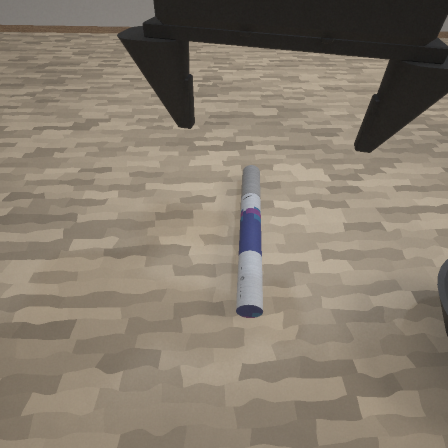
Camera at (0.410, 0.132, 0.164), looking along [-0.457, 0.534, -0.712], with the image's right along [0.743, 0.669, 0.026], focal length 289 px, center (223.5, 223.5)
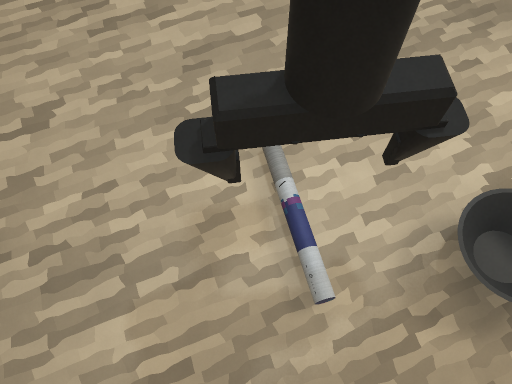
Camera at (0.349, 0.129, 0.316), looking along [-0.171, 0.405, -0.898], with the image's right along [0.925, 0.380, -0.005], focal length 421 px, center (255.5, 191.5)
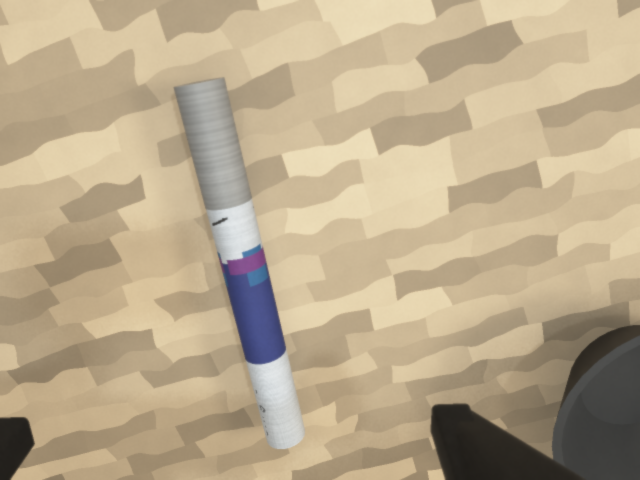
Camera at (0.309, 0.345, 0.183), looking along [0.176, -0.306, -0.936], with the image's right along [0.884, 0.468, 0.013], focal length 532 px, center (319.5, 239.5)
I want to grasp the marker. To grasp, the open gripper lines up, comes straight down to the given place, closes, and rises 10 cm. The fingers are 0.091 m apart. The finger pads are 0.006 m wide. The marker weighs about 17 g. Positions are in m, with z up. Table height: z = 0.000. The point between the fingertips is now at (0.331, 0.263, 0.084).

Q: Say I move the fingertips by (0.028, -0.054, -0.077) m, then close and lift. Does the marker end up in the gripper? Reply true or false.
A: true

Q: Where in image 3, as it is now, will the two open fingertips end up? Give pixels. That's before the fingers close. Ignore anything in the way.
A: (155, 420) and (379, 413)
